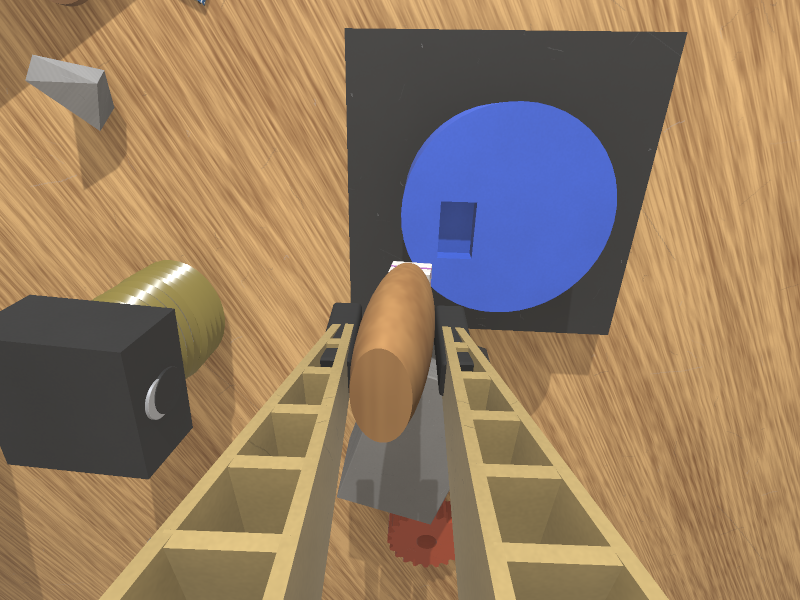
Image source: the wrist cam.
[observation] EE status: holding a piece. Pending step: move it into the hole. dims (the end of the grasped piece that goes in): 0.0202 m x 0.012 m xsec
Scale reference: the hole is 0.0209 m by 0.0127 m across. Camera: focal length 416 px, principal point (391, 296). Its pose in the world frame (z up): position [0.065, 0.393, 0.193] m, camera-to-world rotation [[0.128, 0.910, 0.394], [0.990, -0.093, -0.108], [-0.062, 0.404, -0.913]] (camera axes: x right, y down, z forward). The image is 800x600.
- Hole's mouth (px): (456, 231)
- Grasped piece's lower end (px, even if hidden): (411, 290)
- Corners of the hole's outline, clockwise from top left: (440, 201), (477, 202), (471, 259), (437, 257)
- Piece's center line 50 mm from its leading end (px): (383, 387)
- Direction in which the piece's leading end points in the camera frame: [0.16, -0.43, 0.89]
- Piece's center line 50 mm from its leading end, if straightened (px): (407, 383)
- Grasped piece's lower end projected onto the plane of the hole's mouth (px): (413, 264)
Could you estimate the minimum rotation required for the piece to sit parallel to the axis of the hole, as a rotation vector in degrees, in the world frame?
[-6, -1, 0]
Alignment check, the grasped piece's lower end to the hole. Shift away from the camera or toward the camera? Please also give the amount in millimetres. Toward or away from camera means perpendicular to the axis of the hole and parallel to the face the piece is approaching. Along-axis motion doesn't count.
Toward, 11 mm
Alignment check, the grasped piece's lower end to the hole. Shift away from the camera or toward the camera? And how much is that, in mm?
Toward, 11 mm
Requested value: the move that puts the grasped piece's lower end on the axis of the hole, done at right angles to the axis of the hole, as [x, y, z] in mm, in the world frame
[-11.1, 17.0, 0.0]
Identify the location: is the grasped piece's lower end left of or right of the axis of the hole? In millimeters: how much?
Left, 17 mm
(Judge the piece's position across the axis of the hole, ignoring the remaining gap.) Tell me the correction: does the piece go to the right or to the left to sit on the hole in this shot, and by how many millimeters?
To the right, 17 millimeters
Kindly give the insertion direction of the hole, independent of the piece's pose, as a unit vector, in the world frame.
[0.00, 0.00, -1.00]
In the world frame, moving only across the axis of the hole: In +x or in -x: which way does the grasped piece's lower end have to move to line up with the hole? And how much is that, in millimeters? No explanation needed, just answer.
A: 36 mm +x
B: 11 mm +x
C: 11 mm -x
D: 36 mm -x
C
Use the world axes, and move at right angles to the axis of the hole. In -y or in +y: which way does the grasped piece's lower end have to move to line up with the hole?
+y
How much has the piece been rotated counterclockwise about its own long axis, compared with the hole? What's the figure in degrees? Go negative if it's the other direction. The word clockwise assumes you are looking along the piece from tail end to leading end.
0
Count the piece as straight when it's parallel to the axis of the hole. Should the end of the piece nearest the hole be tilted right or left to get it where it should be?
left
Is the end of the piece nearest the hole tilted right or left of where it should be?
right
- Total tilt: 6°
